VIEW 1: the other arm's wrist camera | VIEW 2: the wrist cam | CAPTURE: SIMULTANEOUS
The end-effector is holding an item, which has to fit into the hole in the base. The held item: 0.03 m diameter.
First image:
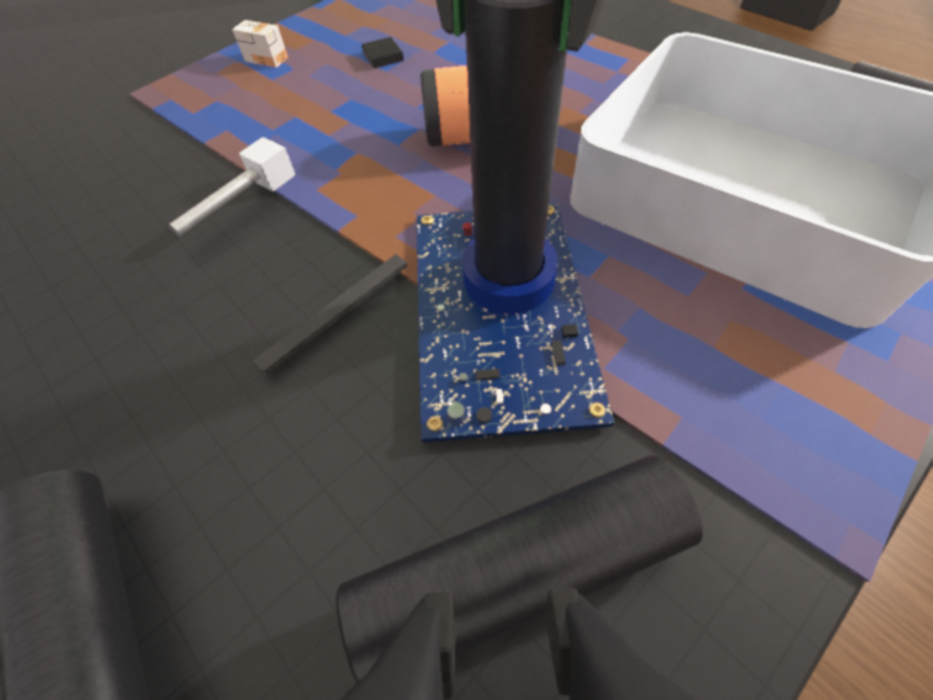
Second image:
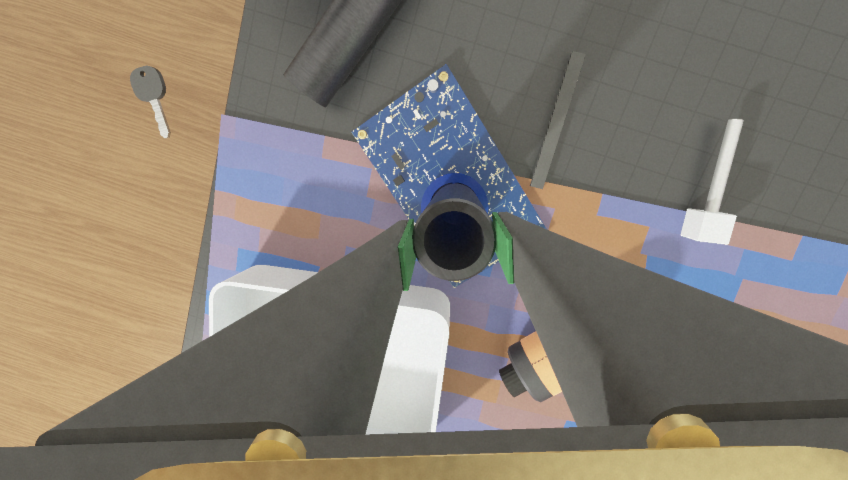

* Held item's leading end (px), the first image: [508, 258]
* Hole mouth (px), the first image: [509, 259]
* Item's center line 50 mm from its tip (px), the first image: [512, 160]
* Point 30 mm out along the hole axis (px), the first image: [511, 205]
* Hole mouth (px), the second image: [454, 207]
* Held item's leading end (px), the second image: [455, 207]
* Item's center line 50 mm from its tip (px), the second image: [454, 218]
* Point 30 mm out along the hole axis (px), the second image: [453, 213]
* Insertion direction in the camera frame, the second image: [0.09, -0.20, 0.98]
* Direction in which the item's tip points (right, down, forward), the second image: [0.09, -0.20, 0.98]
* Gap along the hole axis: 0.2 mm
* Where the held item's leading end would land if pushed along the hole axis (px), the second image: [455, 207]
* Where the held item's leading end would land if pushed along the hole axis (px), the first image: [508, 258]
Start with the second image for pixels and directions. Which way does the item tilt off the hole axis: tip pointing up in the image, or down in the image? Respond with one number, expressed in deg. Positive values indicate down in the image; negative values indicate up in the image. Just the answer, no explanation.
0
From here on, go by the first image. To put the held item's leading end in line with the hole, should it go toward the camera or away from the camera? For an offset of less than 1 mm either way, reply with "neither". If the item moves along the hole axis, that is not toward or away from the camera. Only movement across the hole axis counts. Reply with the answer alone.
neither
